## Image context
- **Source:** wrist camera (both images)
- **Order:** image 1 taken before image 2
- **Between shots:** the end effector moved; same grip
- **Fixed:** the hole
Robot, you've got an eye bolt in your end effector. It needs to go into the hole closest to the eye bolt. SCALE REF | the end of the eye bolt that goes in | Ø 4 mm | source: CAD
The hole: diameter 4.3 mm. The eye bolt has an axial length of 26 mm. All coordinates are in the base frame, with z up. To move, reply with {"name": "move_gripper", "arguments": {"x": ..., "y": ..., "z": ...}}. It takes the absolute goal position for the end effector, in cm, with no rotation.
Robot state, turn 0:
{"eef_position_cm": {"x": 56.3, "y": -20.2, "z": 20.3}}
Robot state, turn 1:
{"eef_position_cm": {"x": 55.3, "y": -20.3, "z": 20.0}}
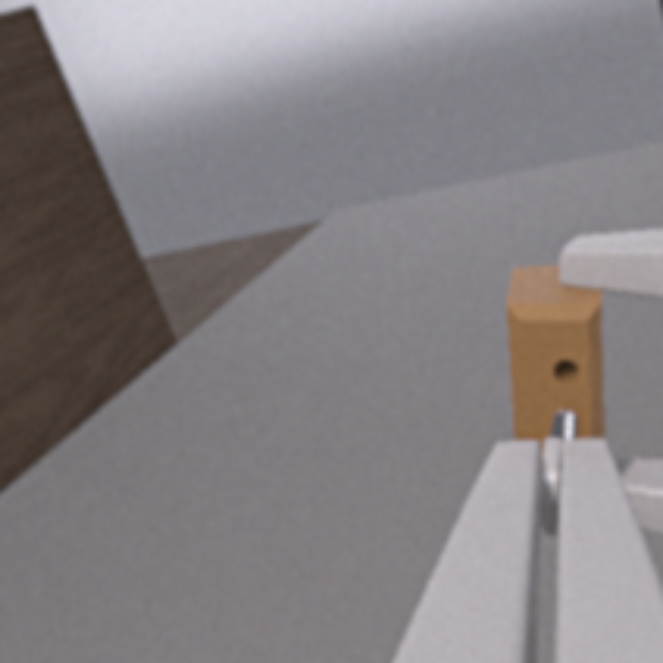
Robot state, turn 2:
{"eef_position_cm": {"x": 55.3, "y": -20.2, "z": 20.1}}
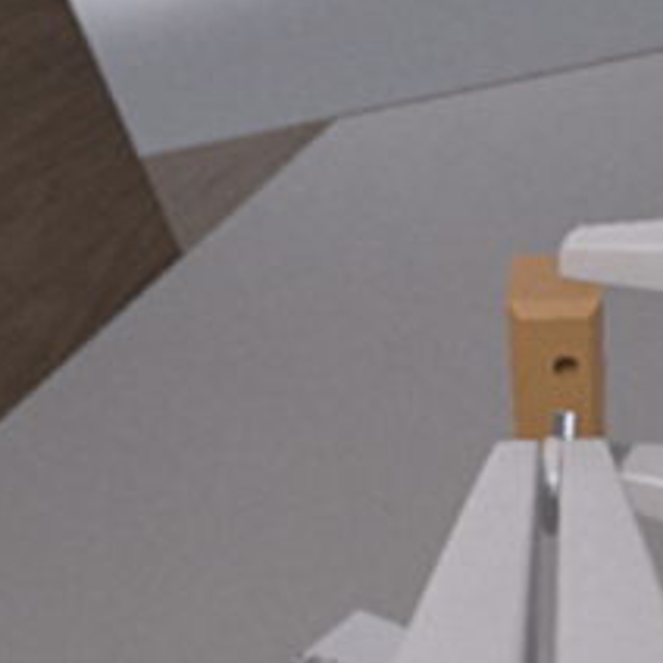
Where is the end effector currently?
{"x": 55.3, "y": -20.2, "z": 20.1}
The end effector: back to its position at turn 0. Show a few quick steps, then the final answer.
Now at {"x": 55.3, "y": -20.2, "z": 20.1}
Move by {"x": 1.0, "y": 0.0, "z": 0.2}
x: 55.3 + 1.0 = 56.3
y: -20.2 + 0.0 = -20.2
z: 20.1 + 0.2 = 20.3
So: {"name": "move_gripper", "arguments": {"x": 56.3, "y": -20.2, "z": 20.3}}
